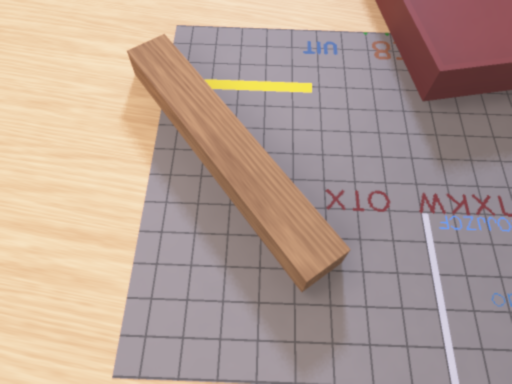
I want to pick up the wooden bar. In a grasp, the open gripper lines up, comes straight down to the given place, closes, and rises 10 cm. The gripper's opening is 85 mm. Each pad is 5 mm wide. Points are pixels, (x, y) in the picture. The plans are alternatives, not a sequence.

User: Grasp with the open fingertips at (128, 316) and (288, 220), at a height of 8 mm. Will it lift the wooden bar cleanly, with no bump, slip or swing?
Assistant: No

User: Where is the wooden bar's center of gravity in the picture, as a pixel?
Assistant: (224, 147)

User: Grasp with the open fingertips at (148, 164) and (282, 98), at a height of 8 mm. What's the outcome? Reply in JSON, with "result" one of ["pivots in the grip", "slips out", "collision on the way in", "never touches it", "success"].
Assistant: {"result": "success"}

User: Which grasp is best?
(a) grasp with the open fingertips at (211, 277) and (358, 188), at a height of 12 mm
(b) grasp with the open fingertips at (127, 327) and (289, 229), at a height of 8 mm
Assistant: (a)

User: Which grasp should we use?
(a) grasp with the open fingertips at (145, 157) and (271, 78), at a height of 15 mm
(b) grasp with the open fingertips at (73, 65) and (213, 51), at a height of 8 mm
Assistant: (a)

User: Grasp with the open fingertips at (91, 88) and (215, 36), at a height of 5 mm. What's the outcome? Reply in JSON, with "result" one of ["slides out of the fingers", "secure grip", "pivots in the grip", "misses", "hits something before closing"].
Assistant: {"result": "secure grip"}

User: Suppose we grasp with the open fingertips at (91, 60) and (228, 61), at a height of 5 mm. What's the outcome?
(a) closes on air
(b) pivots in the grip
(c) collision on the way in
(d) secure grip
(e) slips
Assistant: e
